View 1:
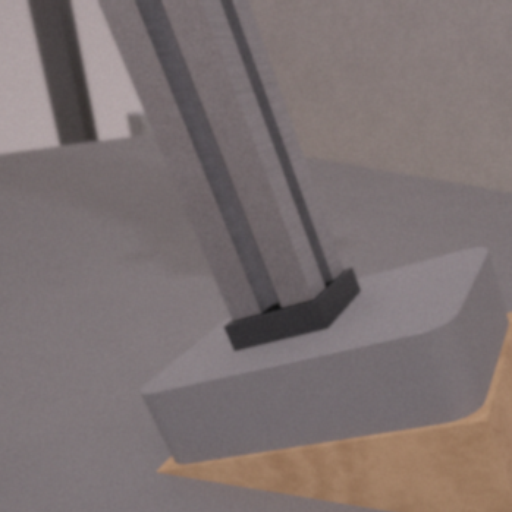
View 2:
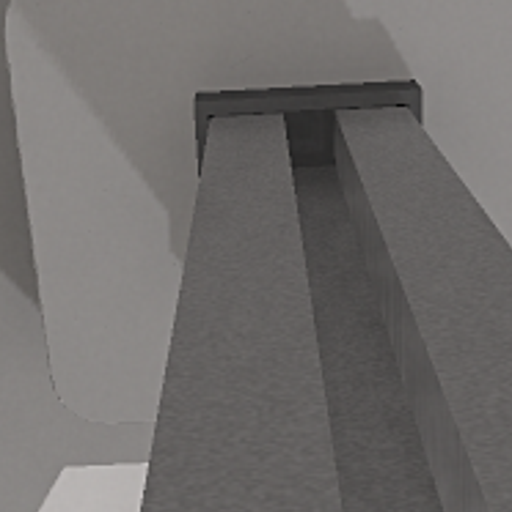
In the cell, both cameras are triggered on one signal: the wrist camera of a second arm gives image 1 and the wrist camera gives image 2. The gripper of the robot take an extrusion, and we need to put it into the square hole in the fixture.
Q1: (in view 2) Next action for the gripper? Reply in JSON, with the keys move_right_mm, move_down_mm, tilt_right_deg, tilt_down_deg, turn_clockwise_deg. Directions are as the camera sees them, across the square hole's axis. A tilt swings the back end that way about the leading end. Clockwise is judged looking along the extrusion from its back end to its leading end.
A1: {"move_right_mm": -0.1, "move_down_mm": 0.0, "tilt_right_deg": 0, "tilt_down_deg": 1, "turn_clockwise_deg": 0}
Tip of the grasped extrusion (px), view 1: (289, 294)
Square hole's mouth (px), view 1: (289, 295)
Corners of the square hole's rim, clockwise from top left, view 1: (231, 322), (269, 291), (345, 270), (314, 301)
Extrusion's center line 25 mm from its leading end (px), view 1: (261, 222)
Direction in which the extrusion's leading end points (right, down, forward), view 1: [0.34, 0.88, 0.33]
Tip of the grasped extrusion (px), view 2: (311, 208)
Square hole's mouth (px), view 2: (311, 208)
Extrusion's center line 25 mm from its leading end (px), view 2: (319, 250)
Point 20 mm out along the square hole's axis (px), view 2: (317, 242)
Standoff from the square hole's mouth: 0.3 mm
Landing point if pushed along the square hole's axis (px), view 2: (311, 208)
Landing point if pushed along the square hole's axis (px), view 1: (290, 295)
